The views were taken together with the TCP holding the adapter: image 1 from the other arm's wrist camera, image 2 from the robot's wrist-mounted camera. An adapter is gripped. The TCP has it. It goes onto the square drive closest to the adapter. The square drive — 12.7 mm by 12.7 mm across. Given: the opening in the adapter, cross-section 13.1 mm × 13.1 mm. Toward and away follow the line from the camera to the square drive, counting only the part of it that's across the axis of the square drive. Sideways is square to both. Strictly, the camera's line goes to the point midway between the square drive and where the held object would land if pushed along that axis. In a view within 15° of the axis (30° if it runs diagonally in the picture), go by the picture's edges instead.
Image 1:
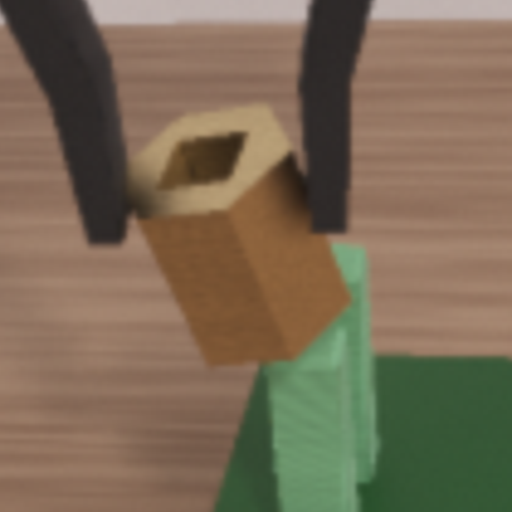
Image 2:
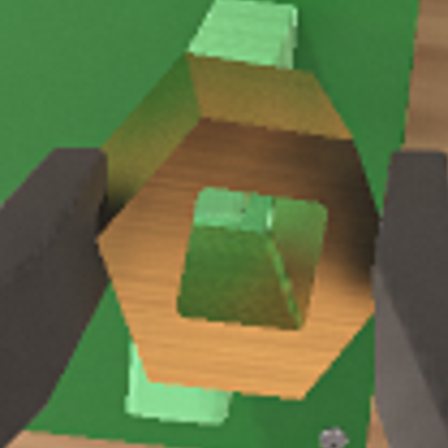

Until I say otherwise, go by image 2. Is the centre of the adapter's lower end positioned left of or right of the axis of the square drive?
Right

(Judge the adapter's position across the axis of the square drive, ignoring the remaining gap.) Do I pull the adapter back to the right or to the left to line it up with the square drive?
left

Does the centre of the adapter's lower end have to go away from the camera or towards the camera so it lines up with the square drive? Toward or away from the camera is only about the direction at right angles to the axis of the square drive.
Away

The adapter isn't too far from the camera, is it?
No, it isn't.

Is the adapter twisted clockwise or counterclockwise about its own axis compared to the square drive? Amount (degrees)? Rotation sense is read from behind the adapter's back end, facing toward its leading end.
6.1 deg clockwise

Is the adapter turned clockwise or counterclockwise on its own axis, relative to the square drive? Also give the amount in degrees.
6.1 deg clockwise

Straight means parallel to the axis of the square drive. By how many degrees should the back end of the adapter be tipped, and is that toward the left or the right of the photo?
9.7°, toward the left.

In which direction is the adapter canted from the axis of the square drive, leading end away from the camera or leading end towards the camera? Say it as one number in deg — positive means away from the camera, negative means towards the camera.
+12.9

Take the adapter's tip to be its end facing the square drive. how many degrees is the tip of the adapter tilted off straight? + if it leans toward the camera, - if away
-12.9°
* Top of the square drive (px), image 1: [306, 341]
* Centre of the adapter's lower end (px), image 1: [269, 310]
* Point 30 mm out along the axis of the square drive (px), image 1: [293, 188]
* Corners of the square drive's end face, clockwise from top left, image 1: [281, 324], [340, 326], [331, 359], [271, 357]
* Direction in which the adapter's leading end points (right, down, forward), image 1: [0.32, 0.68, 0.66]
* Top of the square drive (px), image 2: [195, 171]
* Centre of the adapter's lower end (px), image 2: [226, 171]
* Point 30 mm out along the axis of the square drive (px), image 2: [144, 288]
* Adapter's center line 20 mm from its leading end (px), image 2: [241, 222]
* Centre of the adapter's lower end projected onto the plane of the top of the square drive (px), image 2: [238, 140]
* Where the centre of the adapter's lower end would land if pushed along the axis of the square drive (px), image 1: [273, 355]

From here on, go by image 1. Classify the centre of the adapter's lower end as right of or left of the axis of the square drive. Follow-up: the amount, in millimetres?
5.8 mm left

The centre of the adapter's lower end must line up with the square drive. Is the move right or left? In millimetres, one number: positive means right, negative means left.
+5.8
